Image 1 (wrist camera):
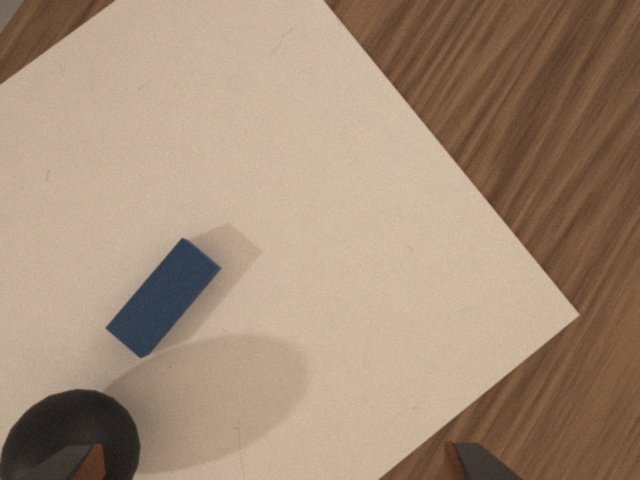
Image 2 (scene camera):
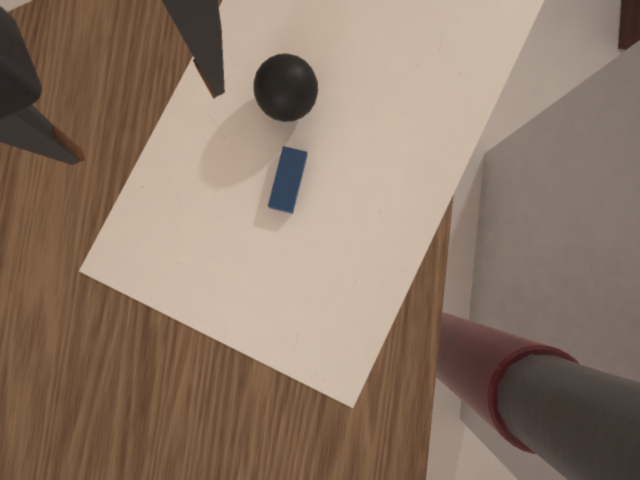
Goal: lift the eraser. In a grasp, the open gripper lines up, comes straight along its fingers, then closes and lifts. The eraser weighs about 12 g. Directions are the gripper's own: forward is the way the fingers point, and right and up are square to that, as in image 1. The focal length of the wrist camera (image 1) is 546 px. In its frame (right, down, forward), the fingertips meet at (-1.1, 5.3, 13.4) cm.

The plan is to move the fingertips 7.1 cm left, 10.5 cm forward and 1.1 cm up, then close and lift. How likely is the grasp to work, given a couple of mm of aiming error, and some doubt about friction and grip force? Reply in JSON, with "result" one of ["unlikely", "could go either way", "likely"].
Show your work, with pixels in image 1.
Open fingertips: (27, 276) and (223, 275)
Their height above the table: 4.1 cm
Way in: clear.
Between the pads: nothing. They close 3.0 cm short of it.
Answer: {"result": "unlikely"}

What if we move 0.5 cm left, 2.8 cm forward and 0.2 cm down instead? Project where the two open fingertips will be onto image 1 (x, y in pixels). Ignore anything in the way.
(122, 402) and (403, 399)

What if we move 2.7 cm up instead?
(91, 359) and (449, 356)
